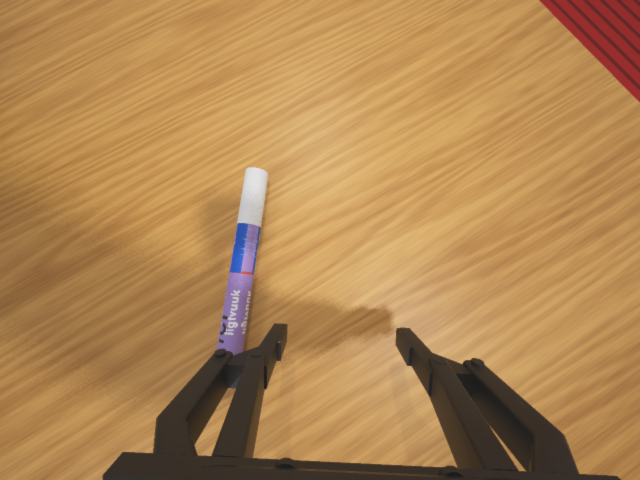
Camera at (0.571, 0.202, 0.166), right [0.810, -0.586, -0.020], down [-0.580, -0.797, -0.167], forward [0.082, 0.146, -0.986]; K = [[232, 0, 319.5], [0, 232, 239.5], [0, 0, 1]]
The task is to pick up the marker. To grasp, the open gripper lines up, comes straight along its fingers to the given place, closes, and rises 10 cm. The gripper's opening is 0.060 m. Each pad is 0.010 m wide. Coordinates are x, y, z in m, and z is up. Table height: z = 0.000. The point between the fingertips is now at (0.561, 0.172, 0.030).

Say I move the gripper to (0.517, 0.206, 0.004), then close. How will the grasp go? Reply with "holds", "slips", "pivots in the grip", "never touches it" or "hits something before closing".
holds

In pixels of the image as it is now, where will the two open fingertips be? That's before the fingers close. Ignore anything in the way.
(212, 320) and (301, 323)

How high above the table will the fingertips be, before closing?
0.004 m
